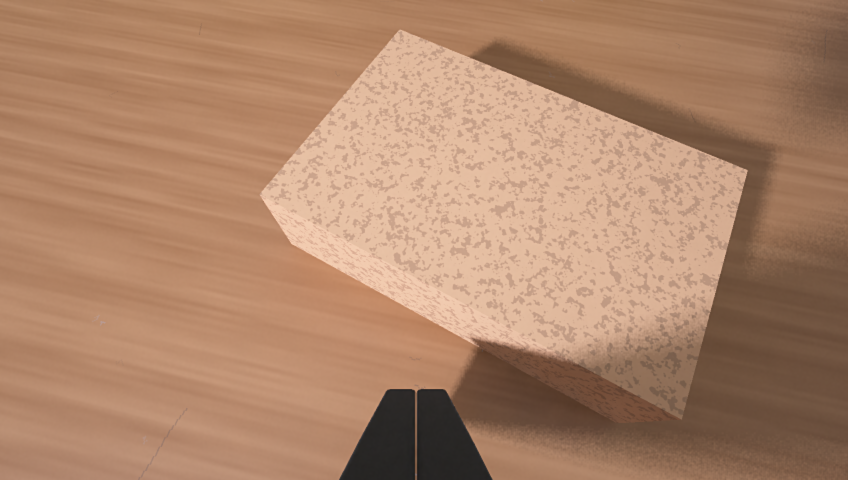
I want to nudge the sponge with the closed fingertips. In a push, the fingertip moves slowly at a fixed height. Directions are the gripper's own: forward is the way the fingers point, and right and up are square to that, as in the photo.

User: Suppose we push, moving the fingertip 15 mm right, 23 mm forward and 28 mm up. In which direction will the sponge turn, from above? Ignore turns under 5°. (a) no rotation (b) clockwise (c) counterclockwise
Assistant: a

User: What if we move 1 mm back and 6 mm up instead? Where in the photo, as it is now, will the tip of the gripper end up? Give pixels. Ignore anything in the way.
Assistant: [416, 400]

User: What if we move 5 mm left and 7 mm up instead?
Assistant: [391, 389]
